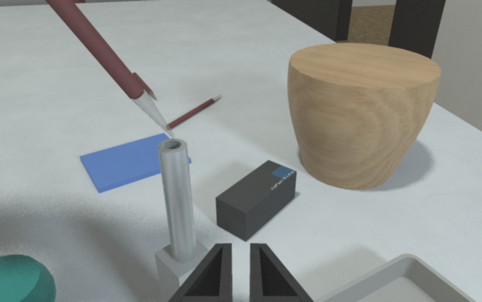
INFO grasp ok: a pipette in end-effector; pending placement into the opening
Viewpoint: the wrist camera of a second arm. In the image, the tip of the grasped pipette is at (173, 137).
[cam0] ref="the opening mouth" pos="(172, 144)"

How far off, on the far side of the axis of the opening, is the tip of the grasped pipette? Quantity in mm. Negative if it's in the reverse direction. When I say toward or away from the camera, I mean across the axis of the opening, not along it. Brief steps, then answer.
Tip at (173, 137), opening at (172, 144)
Gap along the axis ≈ 0.4 mm
Pushed straight in, it lands at (173, 138)
Its miss has a component of 6.4 px farther from the camera
Scale that way ≈ 1.4 px/mm
Offset = 6.4 / 1.4 = 4.6 mm
Answer: 4.6

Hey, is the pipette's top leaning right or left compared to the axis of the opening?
left
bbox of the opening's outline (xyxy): [163, 140, 181, 149]
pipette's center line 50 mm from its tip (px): (66, 9)
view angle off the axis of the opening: 61°
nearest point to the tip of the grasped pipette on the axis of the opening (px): (172, 143)
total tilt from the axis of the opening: 30°
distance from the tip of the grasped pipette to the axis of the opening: 4.7 mm
